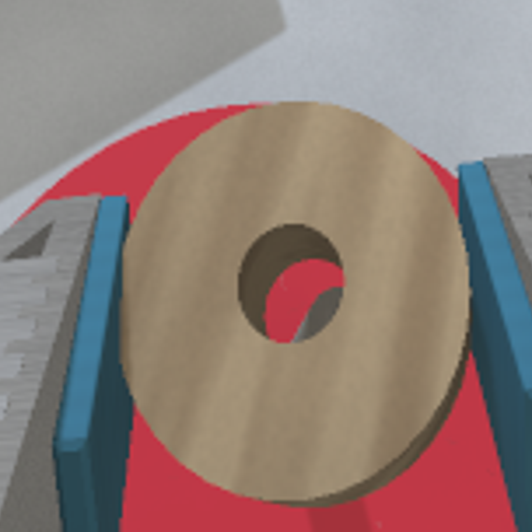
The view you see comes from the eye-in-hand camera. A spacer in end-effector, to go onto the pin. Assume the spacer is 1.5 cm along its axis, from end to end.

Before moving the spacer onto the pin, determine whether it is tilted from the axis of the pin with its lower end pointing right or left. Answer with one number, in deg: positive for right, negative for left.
13

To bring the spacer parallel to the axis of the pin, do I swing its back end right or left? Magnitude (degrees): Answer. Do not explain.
13° right

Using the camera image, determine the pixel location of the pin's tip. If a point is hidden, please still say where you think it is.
[342, 320]

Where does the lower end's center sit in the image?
[312, 312]

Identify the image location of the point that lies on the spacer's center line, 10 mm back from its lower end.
[298, 292]

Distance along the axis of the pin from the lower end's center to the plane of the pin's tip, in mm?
Hard to tell from nearly end-on: roughly 0 to 8 mm. A side view would settle it.

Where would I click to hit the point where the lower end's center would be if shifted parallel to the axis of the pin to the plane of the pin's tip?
[308, 319]
